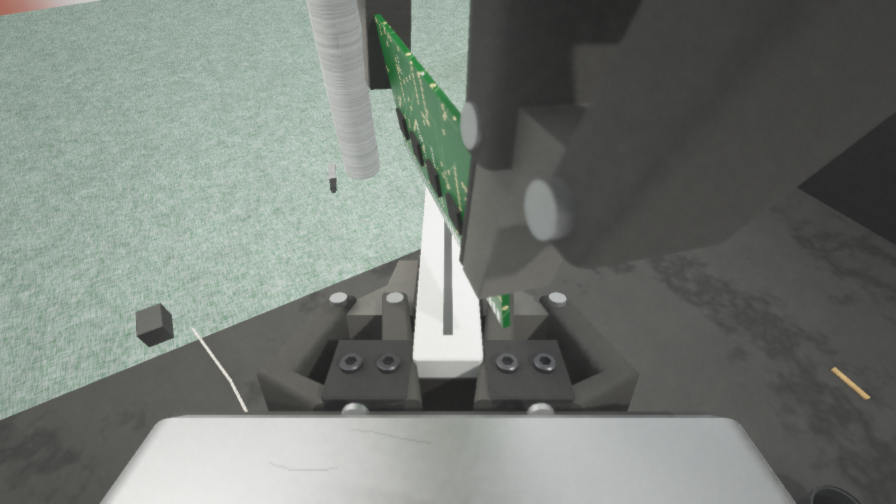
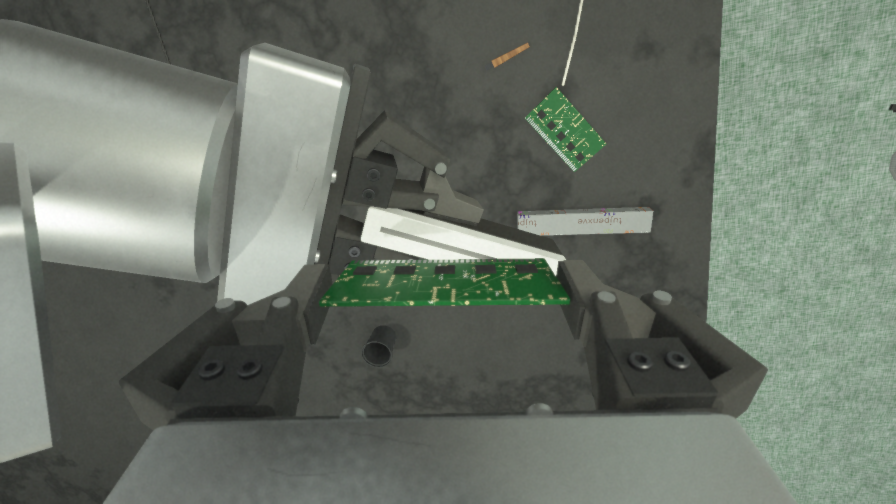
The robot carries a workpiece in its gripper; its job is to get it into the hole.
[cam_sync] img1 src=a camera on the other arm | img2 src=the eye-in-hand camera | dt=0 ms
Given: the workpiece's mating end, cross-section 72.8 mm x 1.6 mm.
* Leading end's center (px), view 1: (446, 217)
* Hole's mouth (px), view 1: (447, 235)
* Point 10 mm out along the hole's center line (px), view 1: (447, 207)
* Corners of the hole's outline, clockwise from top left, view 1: (444, 174), (451, 174), (453, 332), (442, 332)
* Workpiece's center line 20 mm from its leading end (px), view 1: (434, 150)
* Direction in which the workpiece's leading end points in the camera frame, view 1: [0.13, 0.67, 0.73]
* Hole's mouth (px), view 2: (467, 253)
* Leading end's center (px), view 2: (447, 261)
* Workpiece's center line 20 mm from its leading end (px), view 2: (445, 280)
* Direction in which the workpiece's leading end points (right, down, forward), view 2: [0.03, -0.29, 0.96]
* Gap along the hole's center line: 13 mm
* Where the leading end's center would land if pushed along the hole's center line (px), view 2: (446, 246)
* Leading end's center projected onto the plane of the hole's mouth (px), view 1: (446, 256)

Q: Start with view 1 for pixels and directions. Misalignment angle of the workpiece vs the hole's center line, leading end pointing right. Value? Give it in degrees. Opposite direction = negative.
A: 7

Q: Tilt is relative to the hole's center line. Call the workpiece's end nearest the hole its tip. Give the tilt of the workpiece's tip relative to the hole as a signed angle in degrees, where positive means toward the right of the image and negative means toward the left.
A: +7°

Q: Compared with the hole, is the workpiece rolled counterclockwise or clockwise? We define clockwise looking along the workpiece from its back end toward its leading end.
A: Counterclockwise

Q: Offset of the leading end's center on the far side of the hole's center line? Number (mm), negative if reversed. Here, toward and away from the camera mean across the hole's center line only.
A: -9

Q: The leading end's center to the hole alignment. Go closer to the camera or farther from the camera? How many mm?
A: 9 mm farther

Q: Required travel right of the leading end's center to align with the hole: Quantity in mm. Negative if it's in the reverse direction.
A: 1

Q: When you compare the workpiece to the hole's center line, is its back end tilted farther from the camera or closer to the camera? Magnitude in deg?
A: 7° closer

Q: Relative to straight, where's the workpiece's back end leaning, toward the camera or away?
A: It's leaning toward the camera.

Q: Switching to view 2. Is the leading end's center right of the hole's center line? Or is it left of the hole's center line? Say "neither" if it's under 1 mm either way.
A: Left
